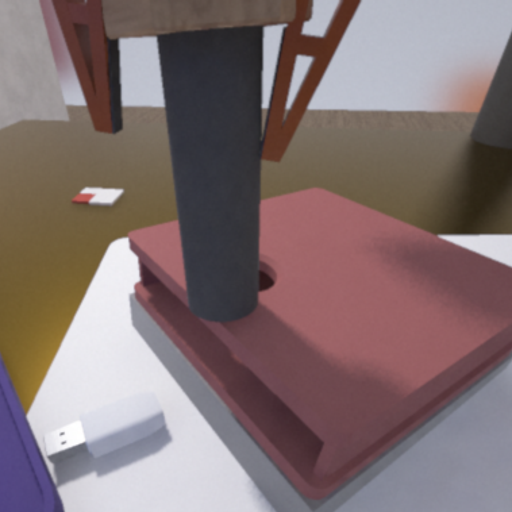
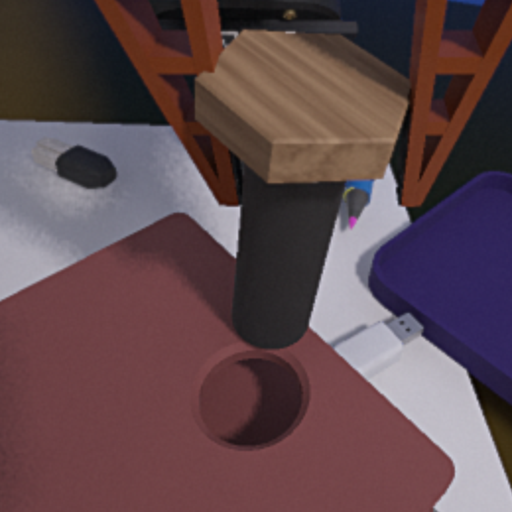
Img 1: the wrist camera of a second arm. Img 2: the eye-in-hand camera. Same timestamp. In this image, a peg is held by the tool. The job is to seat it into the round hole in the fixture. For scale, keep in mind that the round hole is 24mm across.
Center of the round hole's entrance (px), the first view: [241, 269]
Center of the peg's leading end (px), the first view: [223, 301]
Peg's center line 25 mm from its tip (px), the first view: [218, 216]
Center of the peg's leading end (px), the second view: [271, 315]
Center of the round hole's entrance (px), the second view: [251, 391]
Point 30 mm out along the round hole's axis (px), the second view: [246, 314]
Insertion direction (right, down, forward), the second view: [-0.08, 0.72, 0.69]
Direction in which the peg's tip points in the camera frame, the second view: [-0.18, 0.70, 0.69]
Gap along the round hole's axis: 1.2 mm
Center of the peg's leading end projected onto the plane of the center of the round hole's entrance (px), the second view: [271, 317]
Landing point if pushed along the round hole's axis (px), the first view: [222, 304]

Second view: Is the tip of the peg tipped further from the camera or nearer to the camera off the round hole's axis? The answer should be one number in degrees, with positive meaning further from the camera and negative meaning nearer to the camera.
2

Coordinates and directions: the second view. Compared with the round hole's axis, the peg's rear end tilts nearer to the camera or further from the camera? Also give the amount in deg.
2 degrees nearer

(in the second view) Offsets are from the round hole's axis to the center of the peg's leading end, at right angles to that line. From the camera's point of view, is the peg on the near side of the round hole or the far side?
The far side.

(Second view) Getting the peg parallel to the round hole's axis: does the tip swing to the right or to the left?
Right

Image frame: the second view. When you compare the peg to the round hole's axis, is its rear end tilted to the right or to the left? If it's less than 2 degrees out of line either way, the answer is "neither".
Right

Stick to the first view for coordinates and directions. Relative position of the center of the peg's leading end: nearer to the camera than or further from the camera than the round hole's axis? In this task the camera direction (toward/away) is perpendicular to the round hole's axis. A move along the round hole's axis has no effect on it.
Nearer
